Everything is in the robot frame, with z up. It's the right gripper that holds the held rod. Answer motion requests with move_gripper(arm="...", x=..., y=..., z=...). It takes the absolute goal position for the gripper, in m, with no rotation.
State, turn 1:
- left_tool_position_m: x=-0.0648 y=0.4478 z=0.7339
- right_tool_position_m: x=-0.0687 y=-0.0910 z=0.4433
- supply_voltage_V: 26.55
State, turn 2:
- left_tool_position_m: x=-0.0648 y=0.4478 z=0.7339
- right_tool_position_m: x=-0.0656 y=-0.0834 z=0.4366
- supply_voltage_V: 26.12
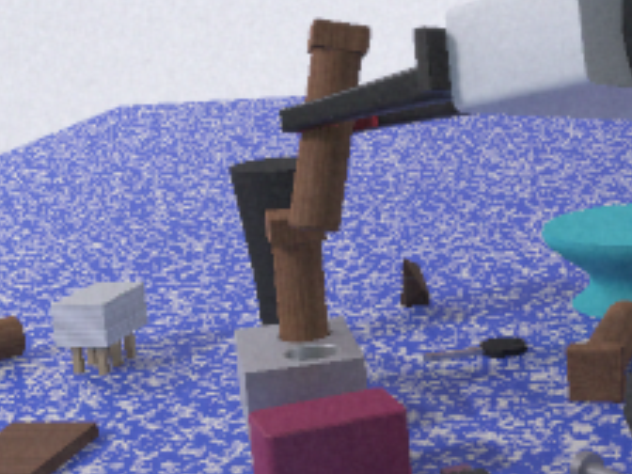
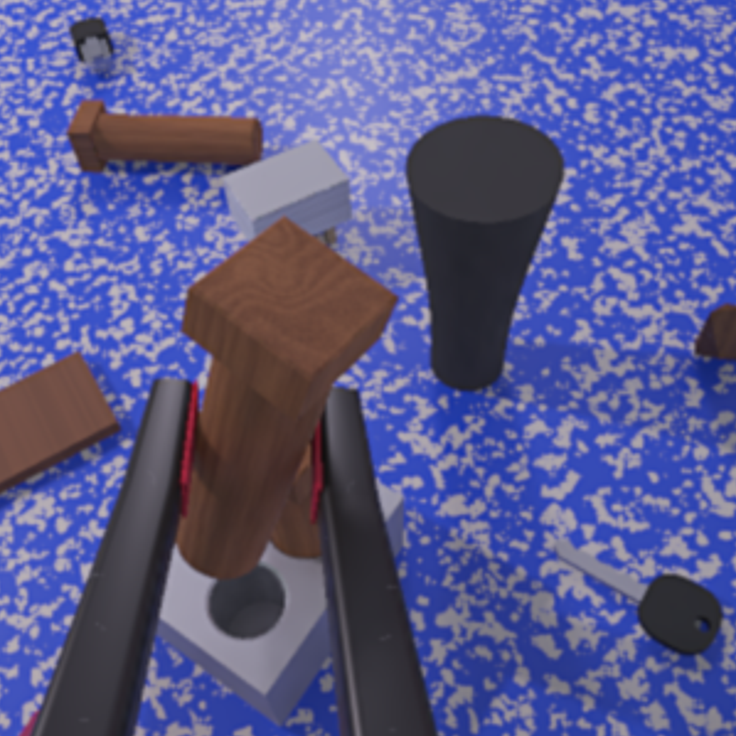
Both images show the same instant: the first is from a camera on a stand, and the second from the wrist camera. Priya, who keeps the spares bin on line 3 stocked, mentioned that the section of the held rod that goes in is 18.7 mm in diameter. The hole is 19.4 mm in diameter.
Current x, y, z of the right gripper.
x=-0.0656 y=-0.0834 z=0.4366
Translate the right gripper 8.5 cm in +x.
move_gripper(arm="right", x=0.0194, y=-0.0834, z=0.4366)
